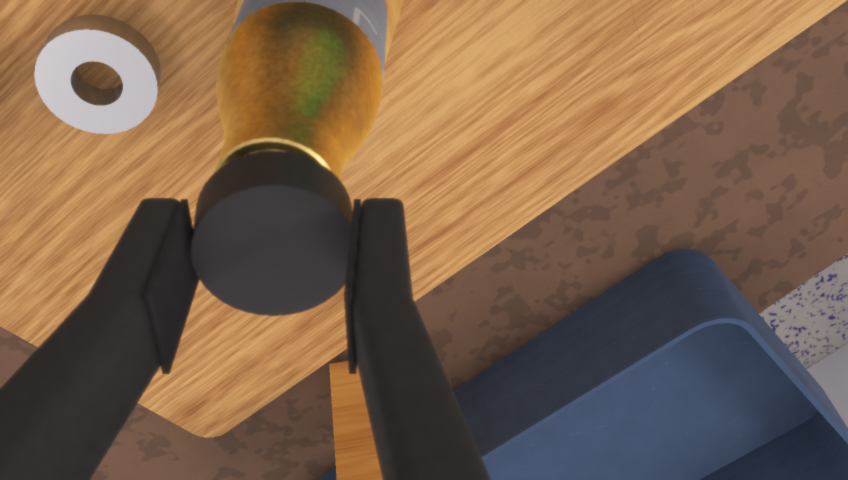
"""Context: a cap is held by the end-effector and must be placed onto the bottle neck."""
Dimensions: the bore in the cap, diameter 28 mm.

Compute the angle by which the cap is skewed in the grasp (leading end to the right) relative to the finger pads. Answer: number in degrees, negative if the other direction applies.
-7.7
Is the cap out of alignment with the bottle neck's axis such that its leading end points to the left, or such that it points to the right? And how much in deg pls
left, 7.4°
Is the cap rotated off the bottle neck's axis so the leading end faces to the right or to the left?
left
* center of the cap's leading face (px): (275, 216)
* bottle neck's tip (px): (275, 194)
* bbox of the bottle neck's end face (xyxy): [214, 141, 335, 242]
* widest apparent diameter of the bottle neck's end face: 122 px
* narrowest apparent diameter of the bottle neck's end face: 99 px
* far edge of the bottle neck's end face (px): (264, 240)
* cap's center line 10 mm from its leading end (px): (275, 245)
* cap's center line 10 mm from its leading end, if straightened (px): (268, 245)
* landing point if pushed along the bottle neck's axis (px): (280, 193)
